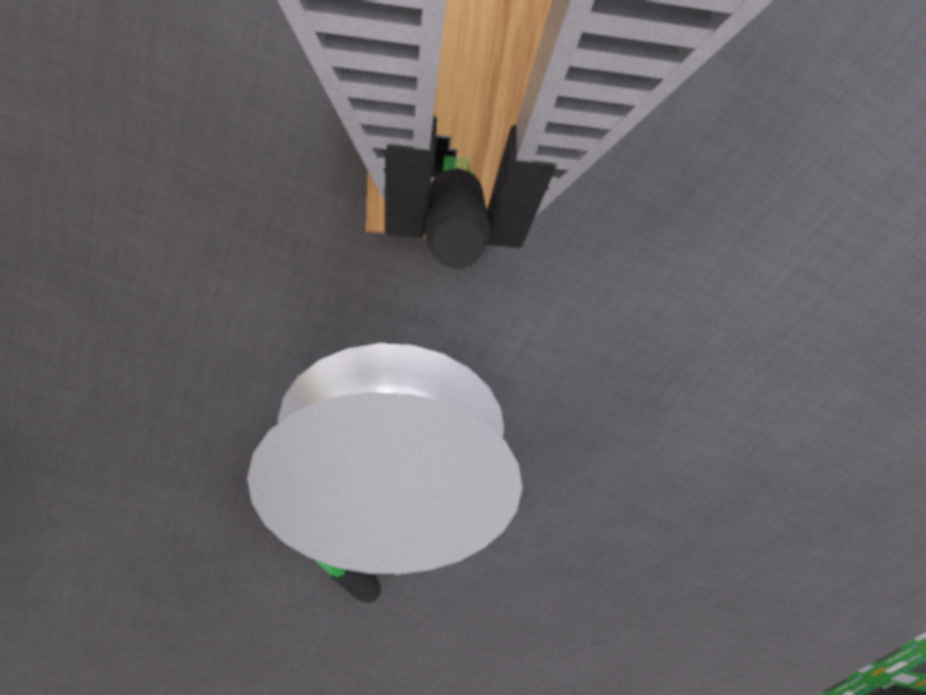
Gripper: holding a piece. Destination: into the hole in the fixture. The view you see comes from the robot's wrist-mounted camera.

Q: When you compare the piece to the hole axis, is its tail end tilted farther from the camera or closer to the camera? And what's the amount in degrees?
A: 0°
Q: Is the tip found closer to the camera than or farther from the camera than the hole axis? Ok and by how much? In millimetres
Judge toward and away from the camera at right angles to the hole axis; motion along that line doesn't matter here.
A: farther, 2.7 mm
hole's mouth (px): (436, 157)
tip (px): (454, 177)
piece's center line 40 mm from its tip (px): (457, 237)
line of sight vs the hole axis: 17°
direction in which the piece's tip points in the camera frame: [-0.03, -0.58, 0.82]
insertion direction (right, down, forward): [-0.04, -0.58, 0.81]
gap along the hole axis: 10.5 mm
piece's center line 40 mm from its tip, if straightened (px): (459, 237)
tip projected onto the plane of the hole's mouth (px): (453, 165)
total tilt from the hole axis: 1°
